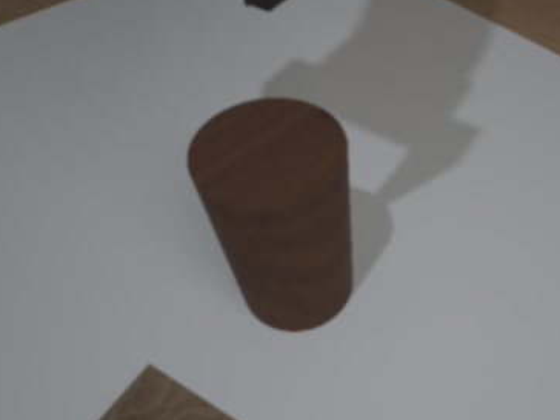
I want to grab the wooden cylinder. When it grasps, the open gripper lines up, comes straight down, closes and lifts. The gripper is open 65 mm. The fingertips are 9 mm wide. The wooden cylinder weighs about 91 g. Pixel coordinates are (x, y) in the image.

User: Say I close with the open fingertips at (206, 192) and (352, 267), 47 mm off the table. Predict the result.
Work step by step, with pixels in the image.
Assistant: Way in: clear.
The fingers overlap it by 33 mm from their tips.
Width at the pads: 48 mm
Once gripped, the pads press on it about 5° from head-on.
Weight: about 91 g
Center of mass: (286, 227), 6 mm horizontally from the middle of where it's gripped
The pads can hold that.
Answer: It's held firmly, and lifts cleanly.
